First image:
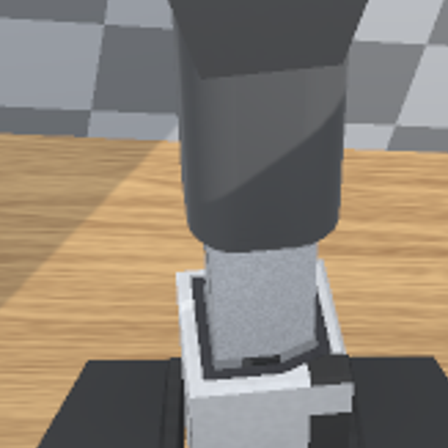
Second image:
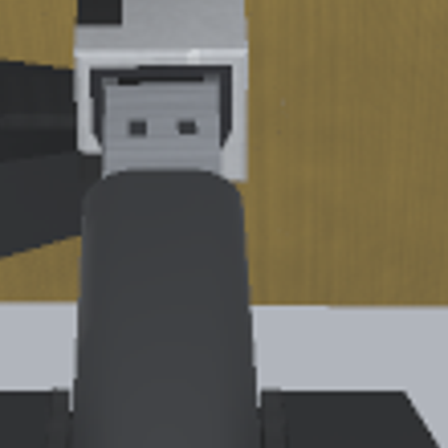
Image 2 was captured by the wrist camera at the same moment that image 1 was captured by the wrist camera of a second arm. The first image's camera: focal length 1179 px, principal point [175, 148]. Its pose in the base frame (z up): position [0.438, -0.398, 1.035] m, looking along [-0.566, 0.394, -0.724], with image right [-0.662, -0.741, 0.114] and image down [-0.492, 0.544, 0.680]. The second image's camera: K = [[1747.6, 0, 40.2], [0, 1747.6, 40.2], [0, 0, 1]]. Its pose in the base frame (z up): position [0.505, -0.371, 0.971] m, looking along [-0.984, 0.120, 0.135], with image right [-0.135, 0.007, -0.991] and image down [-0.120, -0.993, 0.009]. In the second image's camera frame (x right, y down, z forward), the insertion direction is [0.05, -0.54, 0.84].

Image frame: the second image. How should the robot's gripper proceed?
It's lined up and straight, so guide it straight in.
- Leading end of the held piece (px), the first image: [259, 316]
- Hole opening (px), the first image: [260, 321]
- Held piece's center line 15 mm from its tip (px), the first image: [258, 166]
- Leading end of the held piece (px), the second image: [161, 123]
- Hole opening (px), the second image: [161, 120]
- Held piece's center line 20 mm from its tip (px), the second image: [164, 304]
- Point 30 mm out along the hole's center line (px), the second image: [165, 411]
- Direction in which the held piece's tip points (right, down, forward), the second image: [0.05, -0.54, 0.84]
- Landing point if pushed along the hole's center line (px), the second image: [161, 119]
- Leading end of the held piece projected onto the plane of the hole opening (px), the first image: [259, 321]
